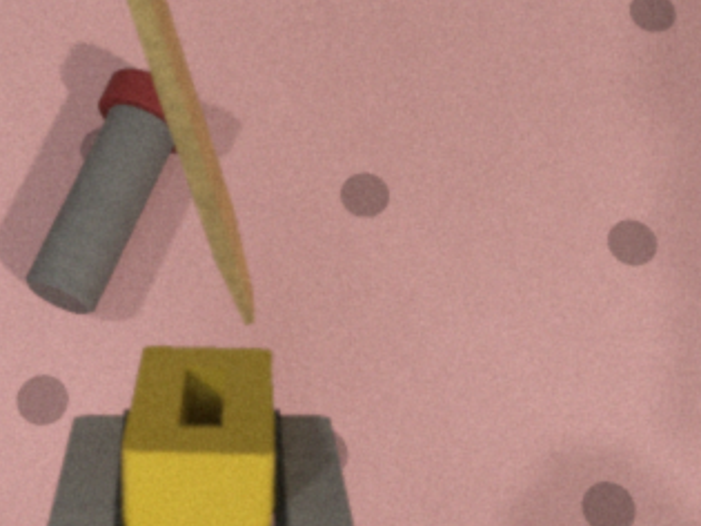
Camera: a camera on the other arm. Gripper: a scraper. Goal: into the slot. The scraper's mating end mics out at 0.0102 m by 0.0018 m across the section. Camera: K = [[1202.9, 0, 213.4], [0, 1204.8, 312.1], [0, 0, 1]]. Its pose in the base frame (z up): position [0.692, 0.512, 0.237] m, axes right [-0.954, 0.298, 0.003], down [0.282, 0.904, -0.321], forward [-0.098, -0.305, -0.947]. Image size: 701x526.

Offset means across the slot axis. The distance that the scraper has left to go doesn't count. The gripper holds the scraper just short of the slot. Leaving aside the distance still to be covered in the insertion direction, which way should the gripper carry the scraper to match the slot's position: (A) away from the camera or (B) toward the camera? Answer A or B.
A
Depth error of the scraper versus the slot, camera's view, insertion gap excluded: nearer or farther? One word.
nearer
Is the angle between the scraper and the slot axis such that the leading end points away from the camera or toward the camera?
Away
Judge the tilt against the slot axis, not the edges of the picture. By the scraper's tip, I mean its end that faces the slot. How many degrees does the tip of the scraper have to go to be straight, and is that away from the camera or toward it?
2.5°, toward the camera
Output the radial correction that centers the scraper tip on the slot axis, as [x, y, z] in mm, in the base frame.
[3.0, -4.8, -4.0]
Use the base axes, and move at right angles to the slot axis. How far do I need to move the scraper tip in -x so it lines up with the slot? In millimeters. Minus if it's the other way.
-3.0
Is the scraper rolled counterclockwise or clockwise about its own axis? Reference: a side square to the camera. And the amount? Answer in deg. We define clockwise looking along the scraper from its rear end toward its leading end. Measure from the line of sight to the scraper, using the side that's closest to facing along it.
Clockwise, 7.7°
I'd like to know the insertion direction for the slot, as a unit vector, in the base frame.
[0.22, 0.70, -0.68]
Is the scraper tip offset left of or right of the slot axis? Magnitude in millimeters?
Right, 4.4 mm
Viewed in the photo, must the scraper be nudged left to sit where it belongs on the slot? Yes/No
Yes
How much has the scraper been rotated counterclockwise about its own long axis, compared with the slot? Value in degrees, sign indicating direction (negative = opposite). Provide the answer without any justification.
0.7
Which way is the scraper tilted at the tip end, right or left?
Right
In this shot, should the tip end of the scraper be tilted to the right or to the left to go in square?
It should be tilted to the left.
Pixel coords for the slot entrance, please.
[203, 395]
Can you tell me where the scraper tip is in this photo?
[249, 309]
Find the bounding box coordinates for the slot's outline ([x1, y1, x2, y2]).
[177, 366, 225, 427]
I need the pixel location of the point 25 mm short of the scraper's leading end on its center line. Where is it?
[164, 52]
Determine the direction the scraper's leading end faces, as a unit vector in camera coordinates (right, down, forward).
[0.30, 0.86, 0.42]
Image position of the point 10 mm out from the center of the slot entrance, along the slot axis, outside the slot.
[203, 304]
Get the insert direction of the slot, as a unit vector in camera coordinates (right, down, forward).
[-0.01, 0.91, 0.41]
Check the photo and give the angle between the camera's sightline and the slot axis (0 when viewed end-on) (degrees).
61.9°
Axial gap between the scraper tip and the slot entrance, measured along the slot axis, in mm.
11.9 mm
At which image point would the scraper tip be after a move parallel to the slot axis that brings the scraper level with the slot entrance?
[247, 422]
